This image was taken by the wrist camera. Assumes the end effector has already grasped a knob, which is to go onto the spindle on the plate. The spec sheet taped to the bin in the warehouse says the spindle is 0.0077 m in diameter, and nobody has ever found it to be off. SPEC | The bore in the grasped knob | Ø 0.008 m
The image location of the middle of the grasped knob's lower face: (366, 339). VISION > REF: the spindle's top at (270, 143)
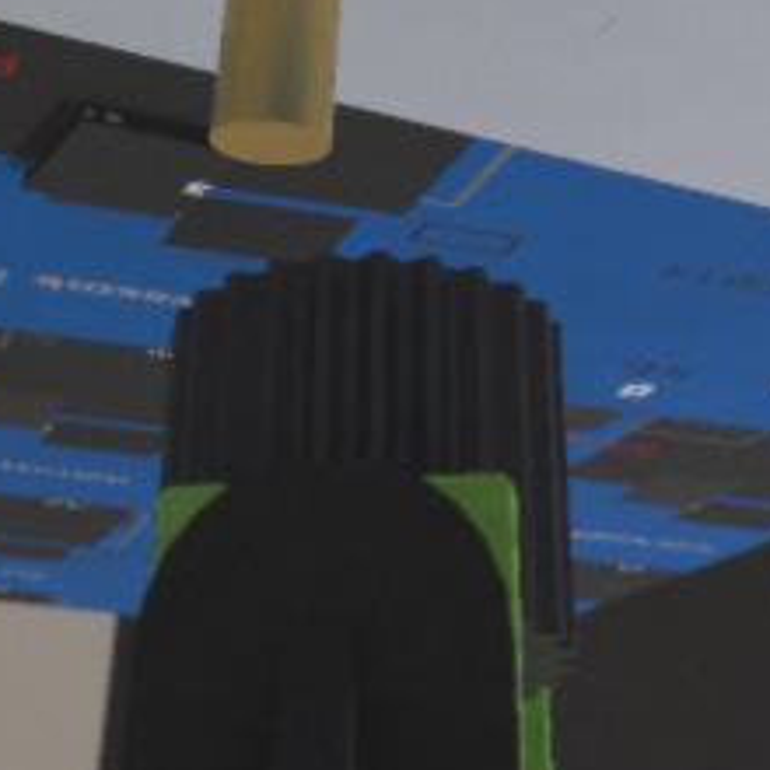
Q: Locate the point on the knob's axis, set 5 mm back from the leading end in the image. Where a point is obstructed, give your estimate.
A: (365, 420)

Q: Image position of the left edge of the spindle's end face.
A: (209, 138)

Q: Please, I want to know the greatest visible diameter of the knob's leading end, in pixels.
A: 359 px

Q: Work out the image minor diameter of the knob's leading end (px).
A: 150 px

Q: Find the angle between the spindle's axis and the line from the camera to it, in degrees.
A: 69°

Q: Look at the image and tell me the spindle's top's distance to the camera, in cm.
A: 12.5 cm

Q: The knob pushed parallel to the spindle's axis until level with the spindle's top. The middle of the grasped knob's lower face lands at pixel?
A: (379, 137)

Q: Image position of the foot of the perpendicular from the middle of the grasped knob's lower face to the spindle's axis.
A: (251, 341)

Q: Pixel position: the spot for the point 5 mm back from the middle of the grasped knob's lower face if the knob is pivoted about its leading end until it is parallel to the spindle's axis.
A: (361, 424)

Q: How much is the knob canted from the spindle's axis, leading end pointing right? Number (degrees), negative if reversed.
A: -2

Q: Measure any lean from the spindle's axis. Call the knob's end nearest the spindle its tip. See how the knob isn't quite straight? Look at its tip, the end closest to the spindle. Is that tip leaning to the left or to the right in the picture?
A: Left

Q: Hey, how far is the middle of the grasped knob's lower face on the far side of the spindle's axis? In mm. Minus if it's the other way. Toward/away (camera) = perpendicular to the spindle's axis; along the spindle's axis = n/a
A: -2.4

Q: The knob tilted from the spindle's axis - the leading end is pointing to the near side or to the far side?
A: far side

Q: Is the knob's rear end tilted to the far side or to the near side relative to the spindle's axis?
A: near side

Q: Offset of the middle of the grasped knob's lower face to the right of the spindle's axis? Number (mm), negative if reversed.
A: +6.8

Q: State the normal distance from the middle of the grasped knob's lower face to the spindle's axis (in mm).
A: 7.2 mm
